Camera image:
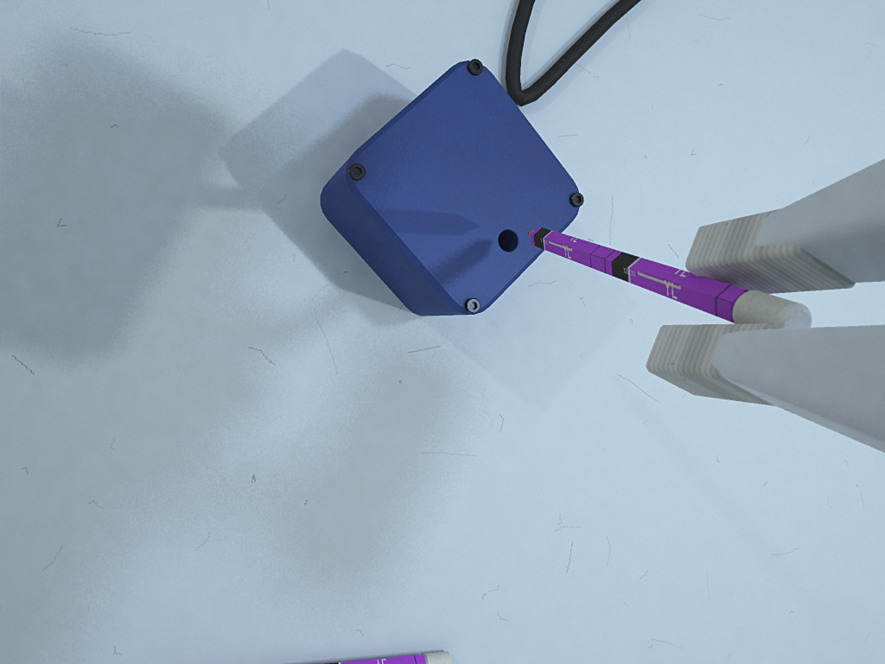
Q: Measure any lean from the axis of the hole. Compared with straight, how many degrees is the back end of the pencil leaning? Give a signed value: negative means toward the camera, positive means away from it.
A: -10°

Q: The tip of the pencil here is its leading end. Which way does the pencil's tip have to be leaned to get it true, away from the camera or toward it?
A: Toward

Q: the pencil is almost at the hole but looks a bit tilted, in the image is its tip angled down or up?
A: its tip is angled up.

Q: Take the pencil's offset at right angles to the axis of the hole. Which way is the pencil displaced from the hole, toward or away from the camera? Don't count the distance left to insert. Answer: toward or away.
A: toward

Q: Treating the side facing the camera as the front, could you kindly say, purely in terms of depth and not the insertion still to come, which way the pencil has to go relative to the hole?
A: Toward the back

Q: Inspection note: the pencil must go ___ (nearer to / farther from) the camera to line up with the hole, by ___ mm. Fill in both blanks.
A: Farther from, 1 mm
